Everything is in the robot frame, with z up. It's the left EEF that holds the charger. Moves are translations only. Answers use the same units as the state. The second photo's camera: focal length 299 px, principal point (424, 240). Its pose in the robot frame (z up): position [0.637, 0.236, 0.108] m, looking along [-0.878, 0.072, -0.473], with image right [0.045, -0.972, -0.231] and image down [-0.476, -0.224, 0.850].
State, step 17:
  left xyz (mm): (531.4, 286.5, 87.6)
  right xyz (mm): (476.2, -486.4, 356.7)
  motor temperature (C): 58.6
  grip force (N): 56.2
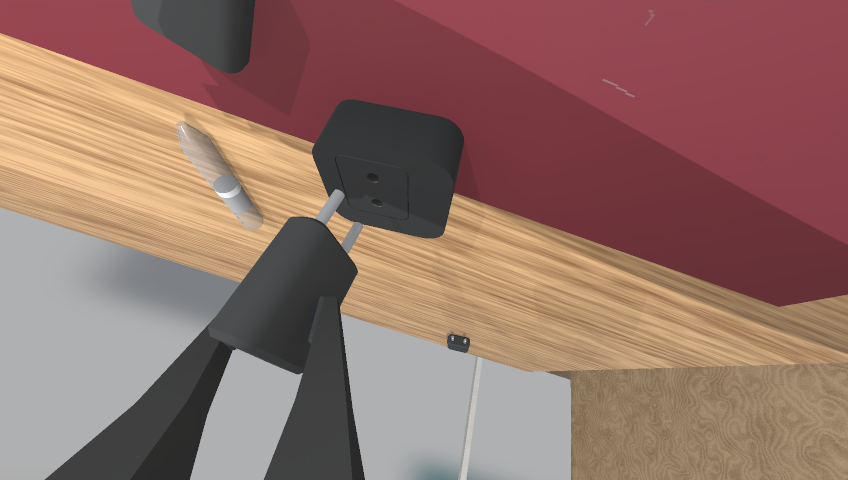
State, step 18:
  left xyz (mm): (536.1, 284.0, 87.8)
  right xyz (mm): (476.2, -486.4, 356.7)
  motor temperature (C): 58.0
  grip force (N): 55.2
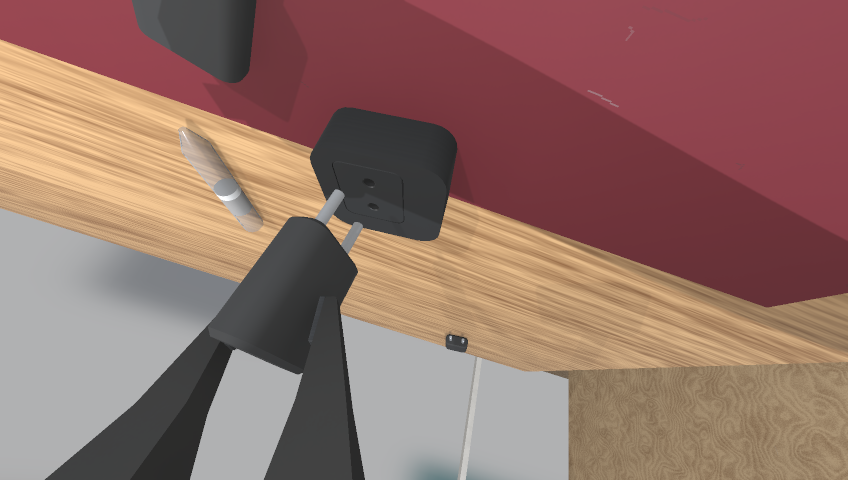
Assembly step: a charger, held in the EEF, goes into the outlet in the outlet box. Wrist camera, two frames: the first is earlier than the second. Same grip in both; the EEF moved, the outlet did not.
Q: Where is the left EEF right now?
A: (536.1, 284.0, 87.8)
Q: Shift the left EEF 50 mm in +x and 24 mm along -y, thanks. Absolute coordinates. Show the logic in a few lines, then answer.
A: Now at (536.1, 284.0, 87.8)
Move by (50.0, -24.0, 0.0)
x: 536.1 + 50.0 = 586.1
y: 284.0 - 24.0 = 260.0
z: 87.8 + 0.0 = 87.8
Final answer: (586.1, 260.0, 87.8)
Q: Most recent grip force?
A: 55.2 N
